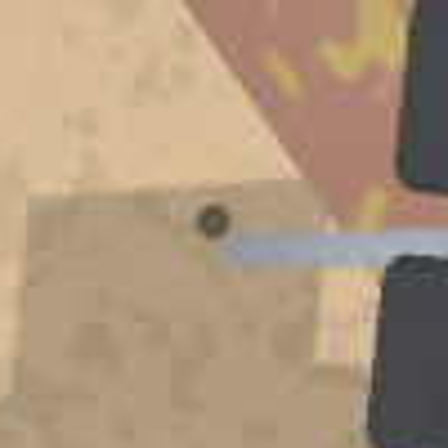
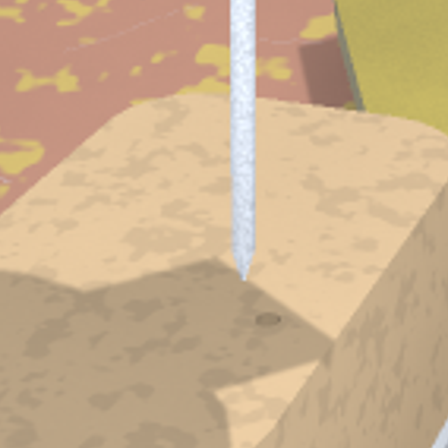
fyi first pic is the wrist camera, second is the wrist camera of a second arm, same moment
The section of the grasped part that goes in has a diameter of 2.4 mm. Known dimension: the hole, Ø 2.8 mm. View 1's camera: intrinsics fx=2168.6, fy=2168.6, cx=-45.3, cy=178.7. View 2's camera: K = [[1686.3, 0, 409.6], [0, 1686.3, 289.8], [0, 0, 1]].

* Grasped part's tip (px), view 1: (222, 251)
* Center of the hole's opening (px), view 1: (213, 222)
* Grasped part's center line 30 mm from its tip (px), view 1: (380, 248)
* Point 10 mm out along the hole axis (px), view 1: (257, 228)
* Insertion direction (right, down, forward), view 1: [-0.22, -0.03, 0.98]
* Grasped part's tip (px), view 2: (243, 280)
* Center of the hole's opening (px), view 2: (267, 319)
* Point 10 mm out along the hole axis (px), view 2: (262, 238)
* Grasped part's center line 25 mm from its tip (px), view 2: (242, 57)
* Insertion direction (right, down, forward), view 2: [0.01, 0.86, 0.51]
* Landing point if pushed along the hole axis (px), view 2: (246, 321)
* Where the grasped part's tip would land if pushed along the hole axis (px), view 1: (200, 247)
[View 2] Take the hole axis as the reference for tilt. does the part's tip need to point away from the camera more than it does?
yes
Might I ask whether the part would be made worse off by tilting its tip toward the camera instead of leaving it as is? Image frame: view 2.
Yes
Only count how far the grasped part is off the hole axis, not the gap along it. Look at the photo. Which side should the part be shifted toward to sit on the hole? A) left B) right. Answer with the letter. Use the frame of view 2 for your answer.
B
